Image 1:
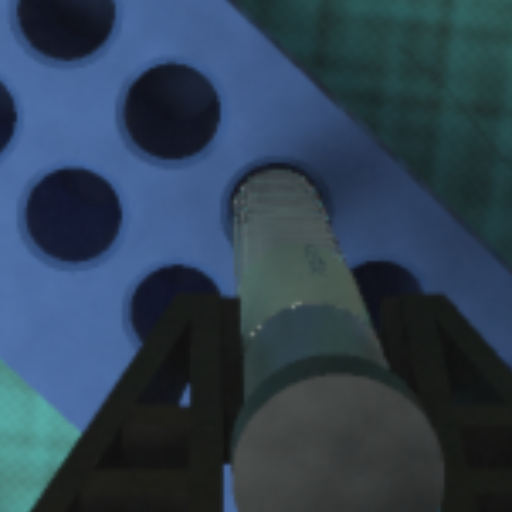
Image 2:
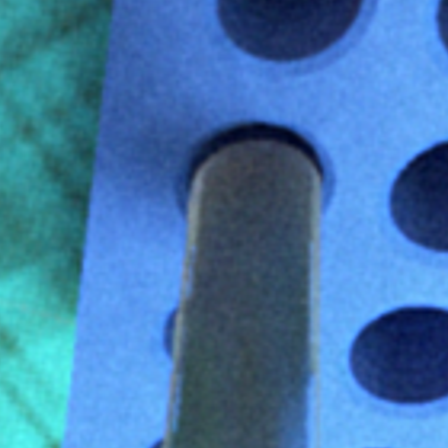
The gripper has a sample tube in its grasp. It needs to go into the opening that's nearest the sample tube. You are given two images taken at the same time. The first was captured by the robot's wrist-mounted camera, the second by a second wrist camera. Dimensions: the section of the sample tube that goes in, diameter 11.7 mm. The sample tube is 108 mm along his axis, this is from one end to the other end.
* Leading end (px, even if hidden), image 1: x=276, y=214
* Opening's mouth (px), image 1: x=276, y=211
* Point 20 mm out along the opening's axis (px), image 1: x=283, y=239
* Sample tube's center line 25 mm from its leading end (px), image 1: x=285, y=250
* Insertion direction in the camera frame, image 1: [0.00, -0.15, 0.99]
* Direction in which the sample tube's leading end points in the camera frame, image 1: [0.00, -0.15, 0.99]
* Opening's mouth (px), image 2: x=253, y=186
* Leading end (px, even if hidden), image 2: x=255, y=190
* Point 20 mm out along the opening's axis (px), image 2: x=246, y=304
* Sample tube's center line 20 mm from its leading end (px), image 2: x=248, y=311
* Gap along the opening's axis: 1.1 mm
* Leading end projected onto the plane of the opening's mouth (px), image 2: x=255, y=185
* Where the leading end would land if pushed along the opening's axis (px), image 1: x=276, y=213
